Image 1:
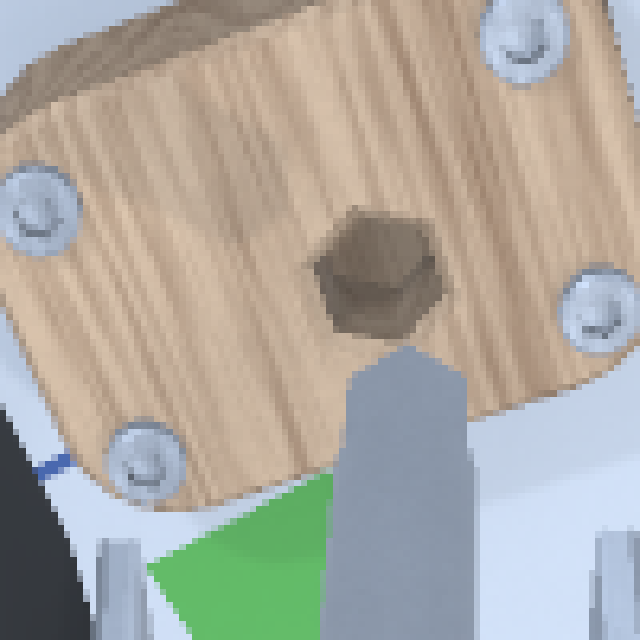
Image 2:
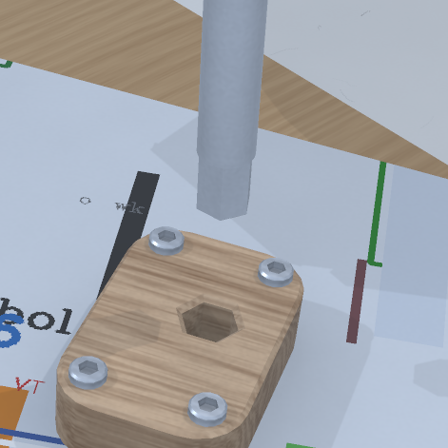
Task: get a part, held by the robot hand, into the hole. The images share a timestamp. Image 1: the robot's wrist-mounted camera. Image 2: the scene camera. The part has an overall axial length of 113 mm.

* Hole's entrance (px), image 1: (379, 285)
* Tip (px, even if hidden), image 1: (408, 407)
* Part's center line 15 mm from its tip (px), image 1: (402, 519)
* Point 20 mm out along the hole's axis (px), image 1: (383, 420)
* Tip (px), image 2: (222, 205)
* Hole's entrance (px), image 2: (210, 317)
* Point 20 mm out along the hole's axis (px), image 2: (222, 217)
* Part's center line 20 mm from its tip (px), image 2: (229, 92)
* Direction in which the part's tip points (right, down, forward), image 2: [-0.04, 0.72, 0.69]
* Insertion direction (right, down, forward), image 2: [-0.08, 0.73, 0.68]
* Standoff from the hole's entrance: 21 mm
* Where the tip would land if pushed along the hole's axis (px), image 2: (210, 309)
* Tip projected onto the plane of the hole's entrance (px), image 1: (402, 268)
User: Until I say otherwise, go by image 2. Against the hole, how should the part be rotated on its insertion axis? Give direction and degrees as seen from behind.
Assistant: Anticlockwise 17.9°
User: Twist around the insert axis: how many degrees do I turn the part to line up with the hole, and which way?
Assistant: 17.9°, counterclockwise
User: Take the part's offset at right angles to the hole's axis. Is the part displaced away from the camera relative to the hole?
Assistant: Yes
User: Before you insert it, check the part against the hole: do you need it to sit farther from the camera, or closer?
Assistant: Closer
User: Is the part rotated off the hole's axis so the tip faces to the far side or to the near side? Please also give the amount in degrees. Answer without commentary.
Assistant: 1.2° to the far side
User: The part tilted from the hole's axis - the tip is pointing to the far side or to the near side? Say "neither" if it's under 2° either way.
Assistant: neither
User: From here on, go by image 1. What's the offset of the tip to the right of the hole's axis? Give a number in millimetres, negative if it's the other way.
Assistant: +2
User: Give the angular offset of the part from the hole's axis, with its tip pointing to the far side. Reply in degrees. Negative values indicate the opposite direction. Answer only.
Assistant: +1.6
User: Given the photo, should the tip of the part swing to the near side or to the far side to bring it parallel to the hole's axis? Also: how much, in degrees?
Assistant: 1.6° to the near side
